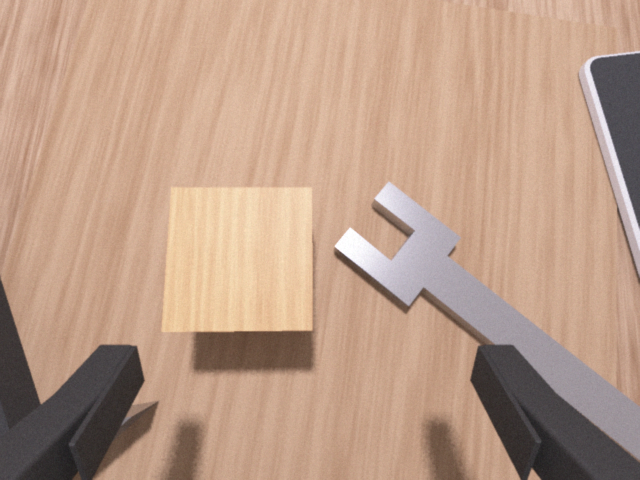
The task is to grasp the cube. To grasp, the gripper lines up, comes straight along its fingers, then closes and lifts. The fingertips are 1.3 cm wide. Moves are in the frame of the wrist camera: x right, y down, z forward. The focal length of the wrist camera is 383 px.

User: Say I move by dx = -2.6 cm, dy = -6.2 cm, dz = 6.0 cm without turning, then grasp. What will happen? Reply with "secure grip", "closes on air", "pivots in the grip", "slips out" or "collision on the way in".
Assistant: secure grip

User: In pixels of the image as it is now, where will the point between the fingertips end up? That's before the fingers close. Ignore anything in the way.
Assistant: (253, 178)

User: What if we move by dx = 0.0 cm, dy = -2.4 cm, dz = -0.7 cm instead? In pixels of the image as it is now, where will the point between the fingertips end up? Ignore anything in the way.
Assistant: (308, 280)

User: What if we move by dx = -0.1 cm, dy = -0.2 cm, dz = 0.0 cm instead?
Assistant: (305, 355)

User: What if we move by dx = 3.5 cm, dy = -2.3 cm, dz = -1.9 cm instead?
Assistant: (455, 291)

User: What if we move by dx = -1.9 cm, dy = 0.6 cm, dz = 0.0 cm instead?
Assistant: (242, 384)

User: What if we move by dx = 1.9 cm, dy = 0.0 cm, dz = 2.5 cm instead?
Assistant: (366, 339)

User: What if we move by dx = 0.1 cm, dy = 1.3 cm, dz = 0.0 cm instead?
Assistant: (313, 407)
